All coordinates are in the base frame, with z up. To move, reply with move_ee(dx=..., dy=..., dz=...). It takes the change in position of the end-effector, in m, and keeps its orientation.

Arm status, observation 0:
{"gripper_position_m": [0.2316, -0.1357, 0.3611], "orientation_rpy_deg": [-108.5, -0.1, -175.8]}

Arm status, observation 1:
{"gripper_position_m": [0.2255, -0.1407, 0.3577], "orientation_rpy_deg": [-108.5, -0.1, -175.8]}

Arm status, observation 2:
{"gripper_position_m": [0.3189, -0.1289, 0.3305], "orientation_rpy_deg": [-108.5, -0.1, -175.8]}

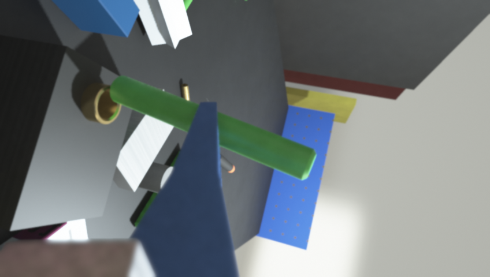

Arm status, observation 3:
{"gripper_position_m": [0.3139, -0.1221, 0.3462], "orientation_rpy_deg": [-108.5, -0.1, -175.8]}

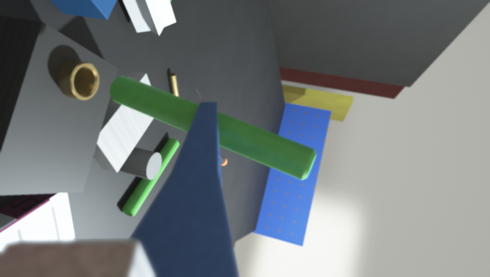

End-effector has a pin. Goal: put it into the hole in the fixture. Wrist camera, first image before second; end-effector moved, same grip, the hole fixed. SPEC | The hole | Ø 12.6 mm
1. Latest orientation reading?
[-108.5, -0.1, -175.8]

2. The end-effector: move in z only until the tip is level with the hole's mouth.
move_ee(dx=0.0000, dy=0.0000, dz=-0.0167)

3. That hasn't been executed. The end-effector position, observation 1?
[0.2255, -0.1407, 0.3577]
